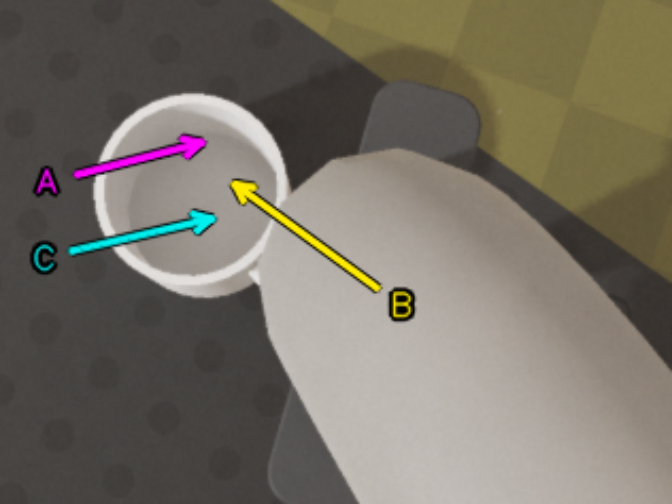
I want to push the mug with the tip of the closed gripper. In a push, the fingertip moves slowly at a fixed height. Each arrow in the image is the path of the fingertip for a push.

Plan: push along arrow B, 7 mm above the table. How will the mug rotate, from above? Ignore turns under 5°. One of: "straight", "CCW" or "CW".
CCW

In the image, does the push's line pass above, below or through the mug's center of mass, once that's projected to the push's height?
Above it

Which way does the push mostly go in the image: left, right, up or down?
left

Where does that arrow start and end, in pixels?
From [377, 287] to [234, 184]
